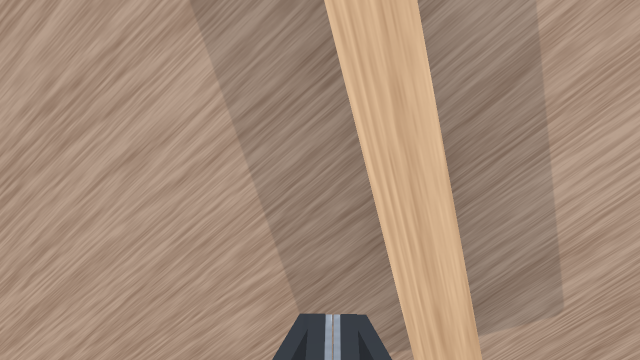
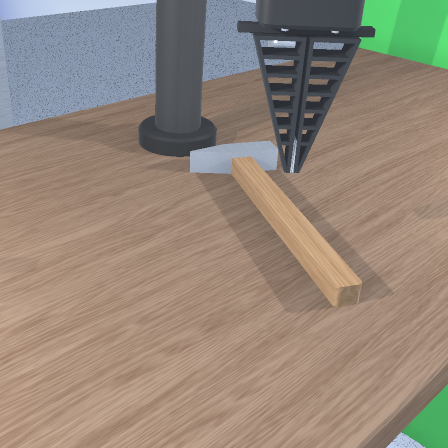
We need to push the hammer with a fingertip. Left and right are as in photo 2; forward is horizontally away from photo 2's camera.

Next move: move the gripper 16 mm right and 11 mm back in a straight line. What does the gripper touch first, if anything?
Nothing
